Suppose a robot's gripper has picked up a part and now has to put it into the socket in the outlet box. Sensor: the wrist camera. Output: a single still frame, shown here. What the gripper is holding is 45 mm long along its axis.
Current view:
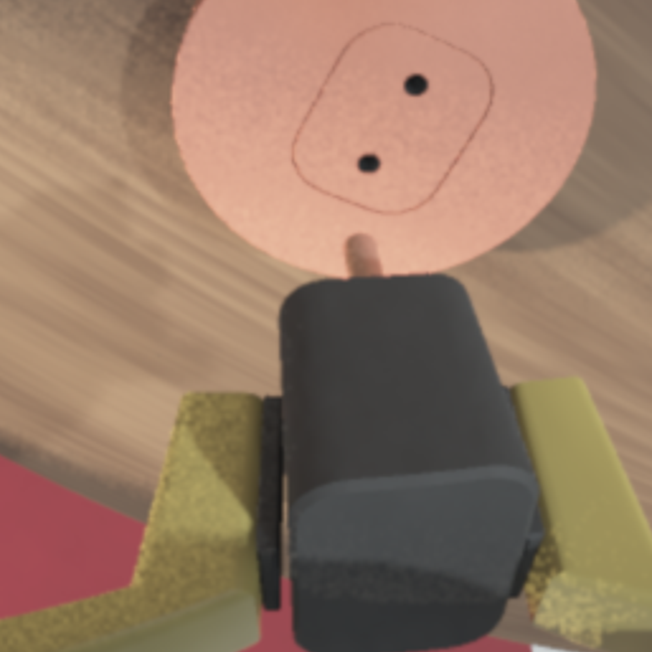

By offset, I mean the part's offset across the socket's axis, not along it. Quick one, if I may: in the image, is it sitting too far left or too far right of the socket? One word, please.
left

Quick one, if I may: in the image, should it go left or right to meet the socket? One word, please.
right

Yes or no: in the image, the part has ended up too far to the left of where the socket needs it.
Yes

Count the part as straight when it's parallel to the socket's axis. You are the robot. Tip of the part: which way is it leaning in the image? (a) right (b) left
b

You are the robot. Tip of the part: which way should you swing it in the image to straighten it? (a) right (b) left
a

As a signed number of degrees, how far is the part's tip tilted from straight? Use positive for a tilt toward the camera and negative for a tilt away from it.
-4°

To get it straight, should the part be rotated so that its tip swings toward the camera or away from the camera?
Toward the camera

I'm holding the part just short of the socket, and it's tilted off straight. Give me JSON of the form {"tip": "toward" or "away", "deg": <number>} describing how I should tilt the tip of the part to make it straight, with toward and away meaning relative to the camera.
{"tip": "toward", "deg": 4}

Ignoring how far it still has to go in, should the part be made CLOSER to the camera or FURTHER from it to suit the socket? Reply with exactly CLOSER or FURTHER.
FURTHER

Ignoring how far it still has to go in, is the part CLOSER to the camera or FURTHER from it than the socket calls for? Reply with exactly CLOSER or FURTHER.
CLOSER

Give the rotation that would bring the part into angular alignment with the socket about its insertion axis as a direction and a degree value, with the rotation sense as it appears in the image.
clockwise 26 deg
